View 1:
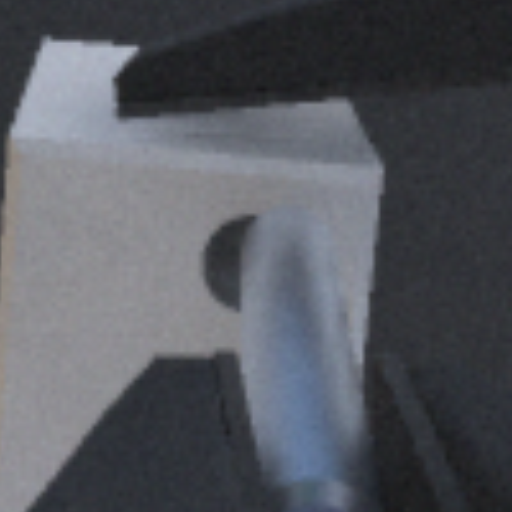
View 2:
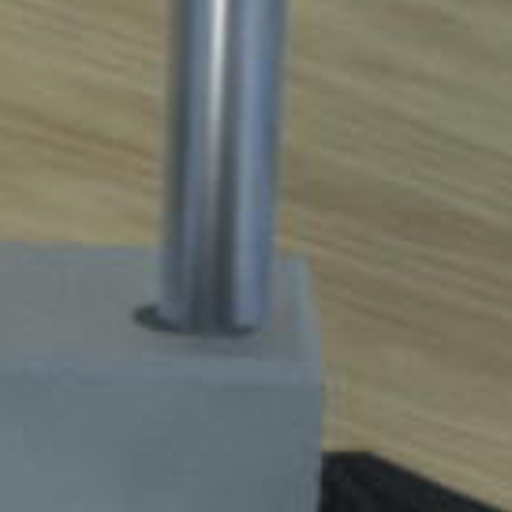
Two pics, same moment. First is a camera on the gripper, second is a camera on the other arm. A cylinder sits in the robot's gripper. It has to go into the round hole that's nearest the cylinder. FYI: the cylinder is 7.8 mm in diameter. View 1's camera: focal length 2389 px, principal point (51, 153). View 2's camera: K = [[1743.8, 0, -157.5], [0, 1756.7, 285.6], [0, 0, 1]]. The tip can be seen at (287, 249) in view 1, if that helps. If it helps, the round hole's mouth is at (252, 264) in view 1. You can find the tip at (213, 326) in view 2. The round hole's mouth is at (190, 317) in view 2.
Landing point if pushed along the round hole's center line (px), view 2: (213, 329)
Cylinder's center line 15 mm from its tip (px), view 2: (222, 111)
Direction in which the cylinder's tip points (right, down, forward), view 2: [0.01, 0.97, 0.24]
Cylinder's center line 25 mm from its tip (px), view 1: (294, 320)
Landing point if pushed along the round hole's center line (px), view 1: (287, 248)

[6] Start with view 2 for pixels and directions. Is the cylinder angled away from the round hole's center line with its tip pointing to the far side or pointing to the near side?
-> Near side

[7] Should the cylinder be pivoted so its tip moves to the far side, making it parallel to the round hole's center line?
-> Yes

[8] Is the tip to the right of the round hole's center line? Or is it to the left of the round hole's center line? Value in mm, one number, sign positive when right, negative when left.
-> 1.6

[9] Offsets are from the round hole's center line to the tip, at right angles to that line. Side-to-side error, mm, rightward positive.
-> 1.6 mm
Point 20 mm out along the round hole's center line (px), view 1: (262, 323)

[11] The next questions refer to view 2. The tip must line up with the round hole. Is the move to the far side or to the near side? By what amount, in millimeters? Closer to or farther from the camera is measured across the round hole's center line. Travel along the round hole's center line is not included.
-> 2.8 mm to the far side

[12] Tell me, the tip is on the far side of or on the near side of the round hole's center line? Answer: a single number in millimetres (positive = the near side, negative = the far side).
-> 2.8
